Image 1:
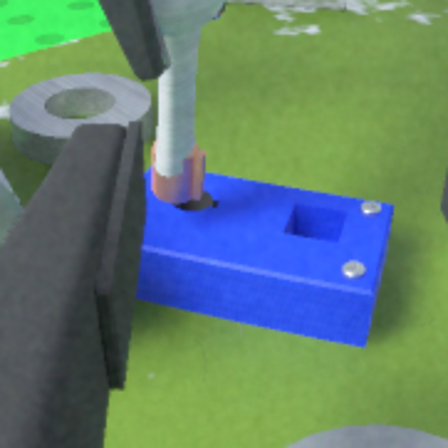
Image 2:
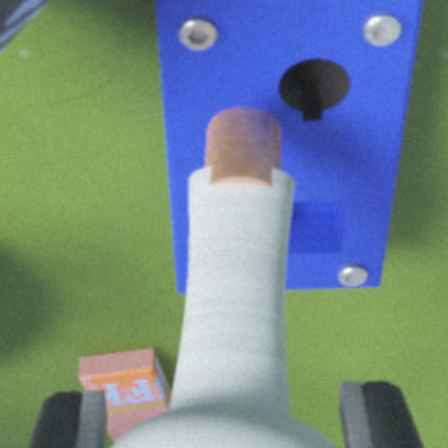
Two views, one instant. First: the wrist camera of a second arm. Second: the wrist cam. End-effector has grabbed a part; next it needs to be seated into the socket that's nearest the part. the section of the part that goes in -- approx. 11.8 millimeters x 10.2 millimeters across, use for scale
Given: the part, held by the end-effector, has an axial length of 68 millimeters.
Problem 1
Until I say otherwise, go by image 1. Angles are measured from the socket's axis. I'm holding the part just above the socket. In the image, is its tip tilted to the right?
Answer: No

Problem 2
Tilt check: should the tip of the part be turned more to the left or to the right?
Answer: right

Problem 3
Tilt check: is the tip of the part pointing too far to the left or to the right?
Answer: left

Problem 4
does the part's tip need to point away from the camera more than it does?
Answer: no

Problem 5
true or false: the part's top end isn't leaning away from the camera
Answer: true

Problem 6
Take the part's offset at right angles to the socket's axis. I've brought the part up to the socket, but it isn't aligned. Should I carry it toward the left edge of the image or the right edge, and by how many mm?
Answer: The right edge, 4.1 mm

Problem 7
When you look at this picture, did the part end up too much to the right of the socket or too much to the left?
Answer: left

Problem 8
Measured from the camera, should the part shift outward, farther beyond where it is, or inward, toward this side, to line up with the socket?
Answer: Outward

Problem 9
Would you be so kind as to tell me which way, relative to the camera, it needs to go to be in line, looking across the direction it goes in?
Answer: Away from the camera
